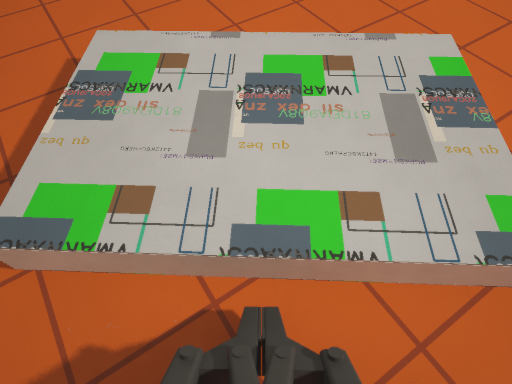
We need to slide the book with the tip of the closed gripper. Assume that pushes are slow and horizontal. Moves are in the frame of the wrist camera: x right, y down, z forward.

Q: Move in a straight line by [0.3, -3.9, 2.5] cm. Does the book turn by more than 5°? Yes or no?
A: No

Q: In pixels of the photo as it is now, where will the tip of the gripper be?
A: [268, 215]

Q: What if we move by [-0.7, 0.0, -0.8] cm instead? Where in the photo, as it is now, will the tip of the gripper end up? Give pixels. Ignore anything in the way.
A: [242, 333]

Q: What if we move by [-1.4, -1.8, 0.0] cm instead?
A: [223, 274]
